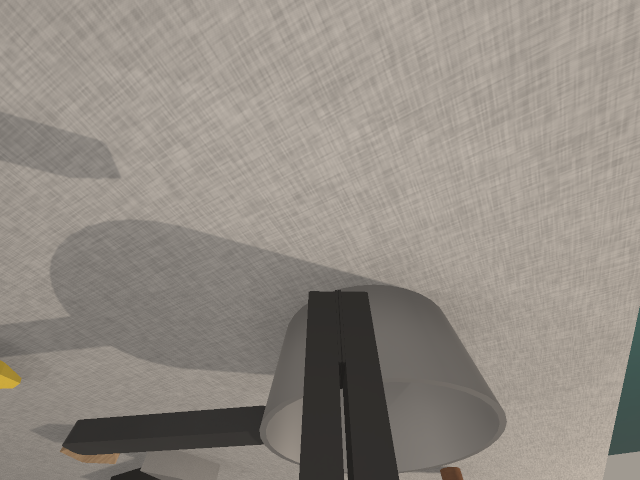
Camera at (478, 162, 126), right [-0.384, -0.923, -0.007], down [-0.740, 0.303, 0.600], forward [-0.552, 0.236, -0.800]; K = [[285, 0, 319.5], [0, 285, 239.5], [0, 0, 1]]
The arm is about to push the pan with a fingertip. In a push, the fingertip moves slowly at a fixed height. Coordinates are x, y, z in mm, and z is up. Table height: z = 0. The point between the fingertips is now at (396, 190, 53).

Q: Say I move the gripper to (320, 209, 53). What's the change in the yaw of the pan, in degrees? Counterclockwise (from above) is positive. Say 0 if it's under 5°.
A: 0
